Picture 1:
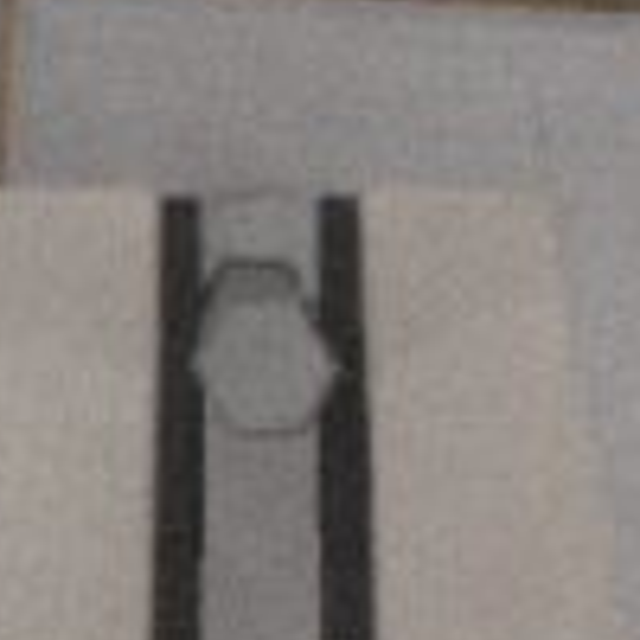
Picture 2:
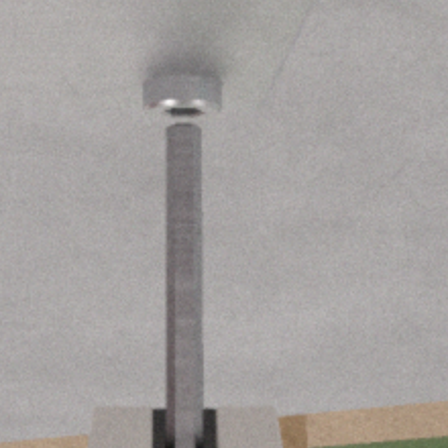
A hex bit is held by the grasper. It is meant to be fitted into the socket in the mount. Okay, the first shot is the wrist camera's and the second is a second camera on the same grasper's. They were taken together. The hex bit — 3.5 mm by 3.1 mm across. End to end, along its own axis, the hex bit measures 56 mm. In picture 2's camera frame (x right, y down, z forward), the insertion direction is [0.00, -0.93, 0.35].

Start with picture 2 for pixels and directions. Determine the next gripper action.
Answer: Twist the hex bit 3.4° clockwise, as seen from its back end. Then guide it straight in.
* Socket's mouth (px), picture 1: [256, 311]
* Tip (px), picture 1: [254, 315]
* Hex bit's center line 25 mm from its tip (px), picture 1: [258, 333]
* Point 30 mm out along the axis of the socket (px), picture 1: [262, 333]
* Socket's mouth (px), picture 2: [182, 112]
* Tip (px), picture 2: [183, 126]
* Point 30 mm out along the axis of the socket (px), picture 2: [183, 433]
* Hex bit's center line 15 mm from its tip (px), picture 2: [184, 281]
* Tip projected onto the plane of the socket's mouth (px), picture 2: [183, 112]
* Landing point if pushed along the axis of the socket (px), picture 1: [254, 314]
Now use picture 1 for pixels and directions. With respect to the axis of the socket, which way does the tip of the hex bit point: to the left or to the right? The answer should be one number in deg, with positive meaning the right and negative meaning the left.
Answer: 0.0
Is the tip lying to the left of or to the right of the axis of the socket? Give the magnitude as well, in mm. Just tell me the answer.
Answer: 0 mm
